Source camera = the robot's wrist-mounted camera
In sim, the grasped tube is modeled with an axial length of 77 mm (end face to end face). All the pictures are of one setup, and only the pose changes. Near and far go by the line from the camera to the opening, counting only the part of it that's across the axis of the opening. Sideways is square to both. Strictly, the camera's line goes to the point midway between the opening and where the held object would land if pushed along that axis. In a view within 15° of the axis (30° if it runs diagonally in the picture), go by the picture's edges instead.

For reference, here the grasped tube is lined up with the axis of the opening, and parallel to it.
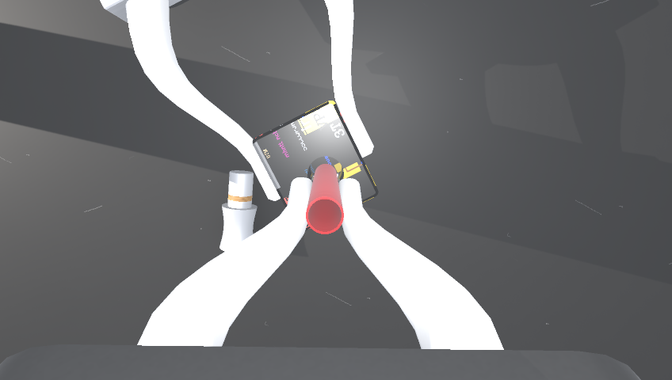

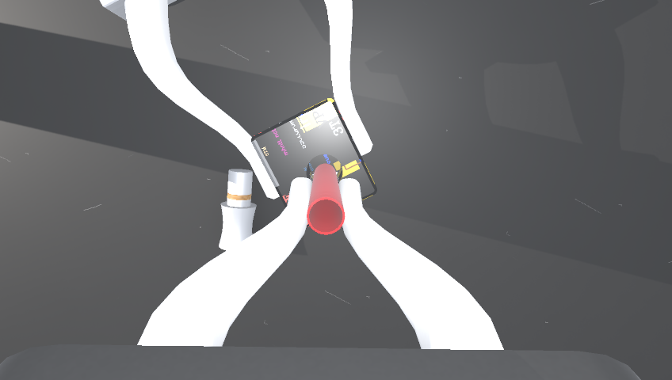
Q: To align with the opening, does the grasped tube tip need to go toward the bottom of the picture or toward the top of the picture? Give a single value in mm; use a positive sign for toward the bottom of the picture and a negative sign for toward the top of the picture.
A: -0.7
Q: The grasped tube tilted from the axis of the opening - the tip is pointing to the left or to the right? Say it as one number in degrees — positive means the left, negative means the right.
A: 0
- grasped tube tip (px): [325, 174]
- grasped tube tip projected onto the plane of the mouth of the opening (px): [325, 174]

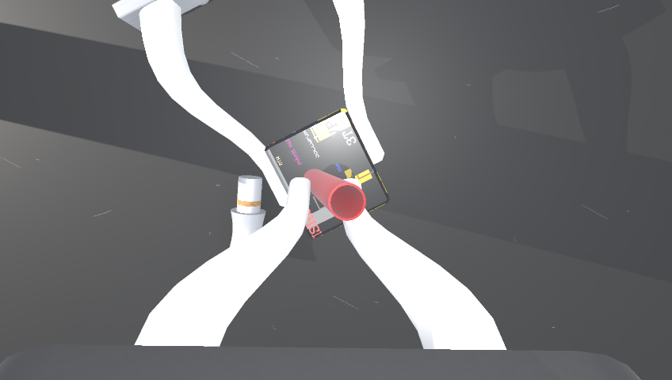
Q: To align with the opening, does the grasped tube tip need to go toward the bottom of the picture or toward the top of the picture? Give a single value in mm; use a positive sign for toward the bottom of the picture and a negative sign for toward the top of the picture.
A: 1.0
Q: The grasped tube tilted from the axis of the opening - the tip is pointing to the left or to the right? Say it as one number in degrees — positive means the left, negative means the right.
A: 7
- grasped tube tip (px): [314, 179]
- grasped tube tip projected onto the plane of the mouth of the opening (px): [314, 179]

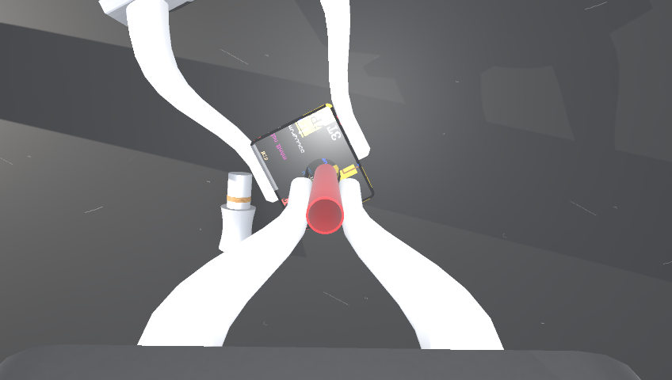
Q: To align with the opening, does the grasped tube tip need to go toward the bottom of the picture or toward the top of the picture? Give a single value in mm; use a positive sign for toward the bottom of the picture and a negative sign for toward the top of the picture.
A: 1.1
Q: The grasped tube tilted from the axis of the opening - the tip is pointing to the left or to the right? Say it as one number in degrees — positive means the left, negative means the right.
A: 0
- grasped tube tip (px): [325, 174]
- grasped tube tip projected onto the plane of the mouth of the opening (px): [325, 173]

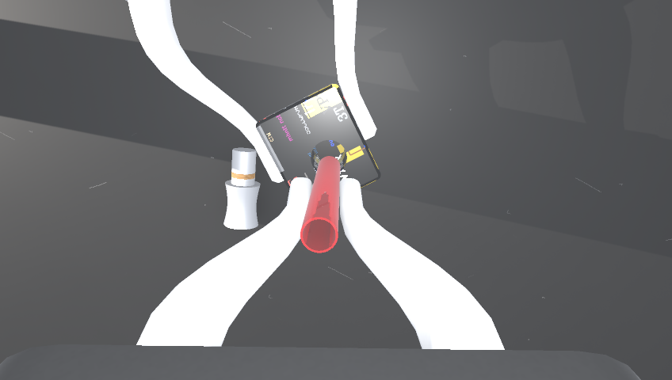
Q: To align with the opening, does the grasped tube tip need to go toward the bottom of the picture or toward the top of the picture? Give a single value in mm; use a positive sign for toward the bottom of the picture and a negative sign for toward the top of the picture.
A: -2.9
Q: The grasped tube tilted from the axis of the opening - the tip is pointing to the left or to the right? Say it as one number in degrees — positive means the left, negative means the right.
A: -2
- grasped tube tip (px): [329, 166]
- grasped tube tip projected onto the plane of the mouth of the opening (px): [329, 165]

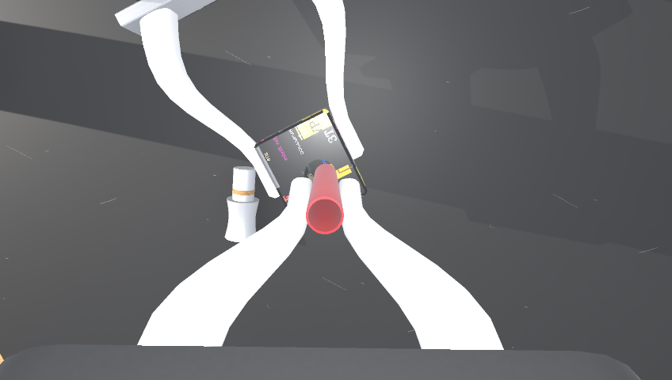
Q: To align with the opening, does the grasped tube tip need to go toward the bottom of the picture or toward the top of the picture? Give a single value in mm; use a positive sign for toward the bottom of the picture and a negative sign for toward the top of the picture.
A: 3.8
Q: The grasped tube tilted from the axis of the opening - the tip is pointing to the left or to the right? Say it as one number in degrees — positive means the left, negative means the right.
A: 0
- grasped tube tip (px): [325, 174]
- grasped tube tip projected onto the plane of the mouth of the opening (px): [326, 166]

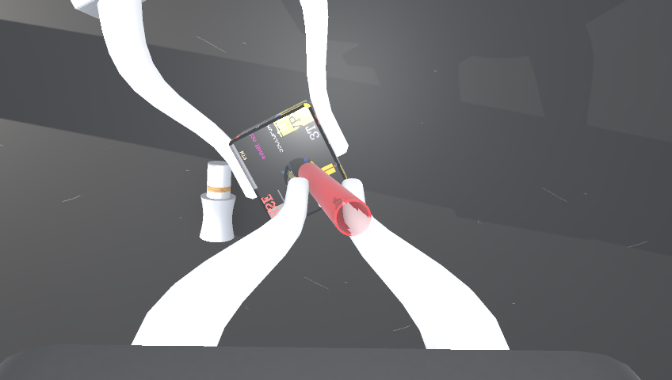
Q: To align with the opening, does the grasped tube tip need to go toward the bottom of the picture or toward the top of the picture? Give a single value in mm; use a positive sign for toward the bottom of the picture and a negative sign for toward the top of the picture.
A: 1.9
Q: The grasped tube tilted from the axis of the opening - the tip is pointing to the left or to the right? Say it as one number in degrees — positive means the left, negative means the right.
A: 7
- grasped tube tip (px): [309, 173]
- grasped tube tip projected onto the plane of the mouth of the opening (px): [309, 170]

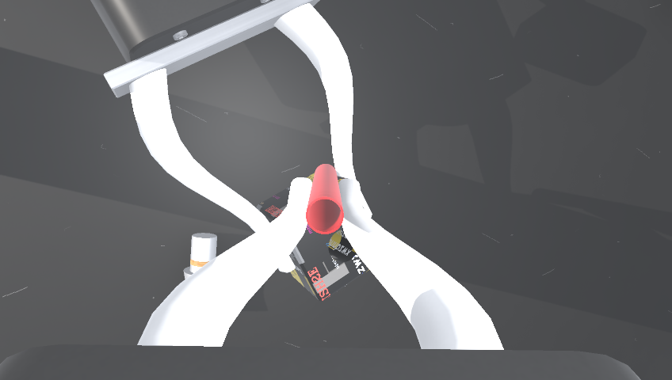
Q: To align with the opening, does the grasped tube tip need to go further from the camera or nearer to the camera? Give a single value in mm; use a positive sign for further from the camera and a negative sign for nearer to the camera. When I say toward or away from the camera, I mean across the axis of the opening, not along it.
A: 22.9
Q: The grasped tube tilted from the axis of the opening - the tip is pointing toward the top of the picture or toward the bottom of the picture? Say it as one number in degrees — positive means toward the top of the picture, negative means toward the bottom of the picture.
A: 10
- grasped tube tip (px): [325, 174]
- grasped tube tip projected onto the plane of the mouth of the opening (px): [318, 172]
